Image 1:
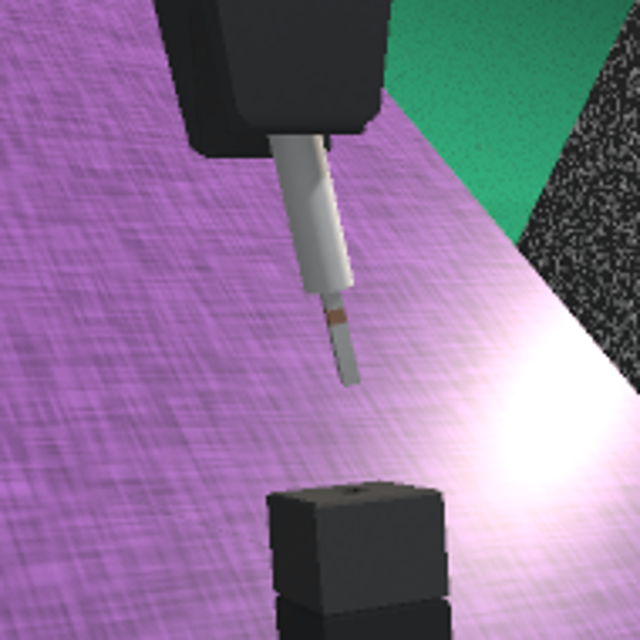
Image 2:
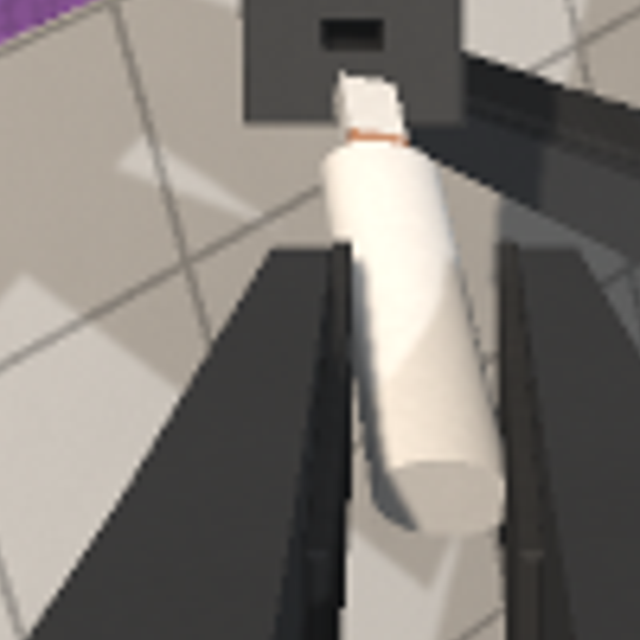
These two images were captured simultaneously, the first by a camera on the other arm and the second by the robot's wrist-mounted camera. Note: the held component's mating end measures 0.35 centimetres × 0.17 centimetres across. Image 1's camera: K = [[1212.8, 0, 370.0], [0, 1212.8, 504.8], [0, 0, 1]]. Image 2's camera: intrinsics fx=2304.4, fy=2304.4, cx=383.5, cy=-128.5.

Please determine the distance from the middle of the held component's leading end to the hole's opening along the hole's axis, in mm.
10.8

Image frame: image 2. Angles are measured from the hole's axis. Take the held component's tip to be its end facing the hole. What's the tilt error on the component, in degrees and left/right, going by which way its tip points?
8° left

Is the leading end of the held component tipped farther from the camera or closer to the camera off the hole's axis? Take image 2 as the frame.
closer

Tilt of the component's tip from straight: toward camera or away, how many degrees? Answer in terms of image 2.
Toward, 11°

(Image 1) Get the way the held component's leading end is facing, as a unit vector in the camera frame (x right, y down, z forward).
[0.21, 0.93, 0.31]

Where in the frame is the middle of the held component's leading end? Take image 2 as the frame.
[363, 89]

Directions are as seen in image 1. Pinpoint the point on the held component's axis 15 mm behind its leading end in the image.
[316, 230]

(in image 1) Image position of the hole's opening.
[351, 491]

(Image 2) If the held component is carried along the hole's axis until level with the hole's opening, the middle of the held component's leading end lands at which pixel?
[367, 32]

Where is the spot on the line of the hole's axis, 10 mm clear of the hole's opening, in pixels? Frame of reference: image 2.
[347, 89]

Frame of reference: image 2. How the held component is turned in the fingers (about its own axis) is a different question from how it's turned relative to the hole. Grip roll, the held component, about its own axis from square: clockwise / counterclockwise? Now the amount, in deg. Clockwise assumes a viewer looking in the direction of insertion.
Hard to tell from this view: probably between 25 degrees clockwise and 4 degrees counterclockwise. I'd look again from closer, or from another side.

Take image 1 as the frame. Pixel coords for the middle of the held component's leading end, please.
[350, 382]

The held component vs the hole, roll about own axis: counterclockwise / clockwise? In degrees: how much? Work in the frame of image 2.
Unclear from this view: somewhere between 21 degrees clockwise and 9 degrees counterclockwise. I'd look again from closer, or from another side.

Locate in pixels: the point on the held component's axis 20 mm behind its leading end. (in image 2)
[402, 284]

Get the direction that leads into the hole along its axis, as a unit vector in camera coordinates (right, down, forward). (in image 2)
[0.02, -0.26, 0.96]

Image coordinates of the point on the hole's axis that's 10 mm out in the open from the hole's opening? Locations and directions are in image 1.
[343, 391]

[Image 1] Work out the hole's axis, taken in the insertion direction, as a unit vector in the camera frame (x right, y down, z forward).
[0.07, 0.99, 0.11]

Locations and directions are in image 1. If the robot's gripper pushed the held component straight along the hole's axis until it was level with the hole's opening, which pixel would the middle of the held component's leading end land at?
[358, 491]

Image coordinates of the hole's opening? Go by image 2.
[352, 37]

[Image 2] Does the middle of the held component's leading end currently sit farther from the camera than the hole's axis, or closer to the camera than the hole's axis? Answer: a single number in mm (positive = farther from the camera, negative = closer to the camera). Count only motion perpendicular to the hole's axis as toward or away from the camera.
-0.5

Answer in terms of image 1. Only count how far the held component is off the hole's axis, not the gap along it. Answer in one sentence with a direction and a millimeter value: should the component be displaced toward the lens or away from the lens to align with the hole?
It should be displaced 0.9 mm away from the lens.

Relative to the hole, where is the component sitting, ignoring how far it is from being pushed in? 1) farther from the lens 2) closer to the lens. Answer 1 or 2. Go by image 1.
2
